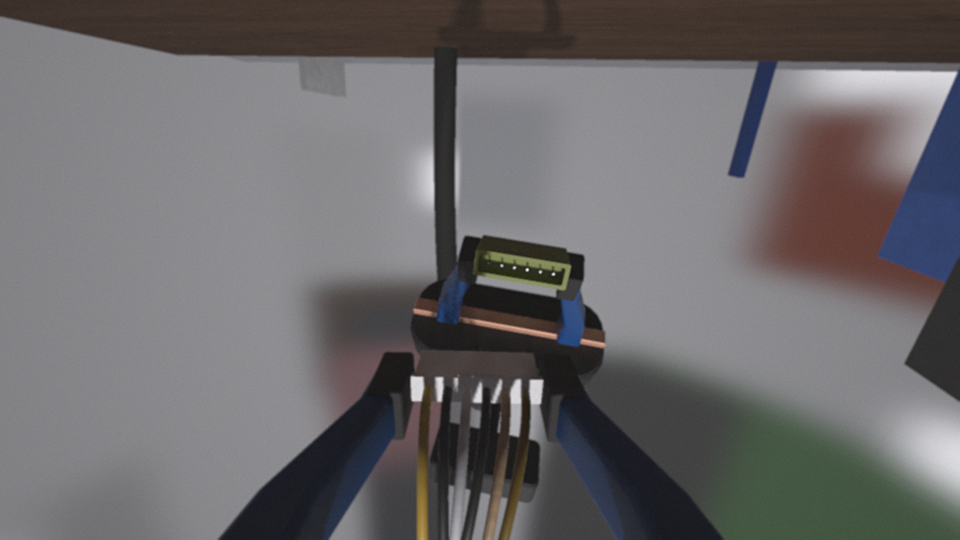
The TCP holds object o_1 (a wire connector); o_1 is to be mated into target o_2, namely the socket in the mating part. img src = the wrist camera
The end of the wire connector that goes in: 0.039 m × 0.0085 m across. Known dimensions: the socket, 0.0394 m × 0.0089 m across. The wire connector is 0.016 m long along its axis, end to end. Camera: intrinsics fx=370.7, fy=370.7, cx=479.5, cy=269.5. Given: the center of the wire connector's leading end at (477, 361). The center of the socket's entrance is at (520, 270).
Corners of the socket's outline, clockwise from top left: (479, 253), (566, 268), (561, 286), (477, 271)
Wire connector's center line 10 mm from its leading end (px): (476, 379)
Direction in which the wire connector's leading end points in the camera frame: [0.00, -0.34, 0.94]
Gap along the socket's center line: 51 mm
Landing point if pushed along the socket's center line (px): (492, 297)
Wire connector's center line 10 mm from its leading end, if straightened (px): (472, 379)

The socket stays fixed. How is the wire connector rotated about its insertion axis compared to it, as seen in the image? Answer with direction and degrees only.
counterclockwise 6 degrees

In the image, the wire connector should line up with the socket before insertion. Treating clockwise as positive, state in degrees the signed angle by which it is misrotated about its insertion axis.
-6°

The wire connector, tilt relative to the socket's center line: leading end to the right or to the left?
Left

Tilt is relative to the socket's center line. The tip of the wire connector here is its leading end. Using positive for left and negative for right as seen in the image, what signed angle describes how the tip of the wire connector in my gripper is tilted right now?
7°

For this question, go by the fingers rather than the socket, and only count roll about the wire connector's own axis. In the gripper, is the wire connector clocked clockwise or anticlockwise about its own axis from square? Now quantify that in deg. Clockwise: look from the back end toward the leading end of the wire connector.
Clockwise, 1°

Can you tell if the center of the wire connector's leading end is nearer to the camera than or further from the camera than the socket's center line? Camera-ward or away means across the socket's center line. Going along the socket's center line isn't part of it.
Further

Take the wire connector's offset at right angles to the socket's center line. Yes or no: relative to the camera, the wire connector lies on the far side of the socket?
Yes
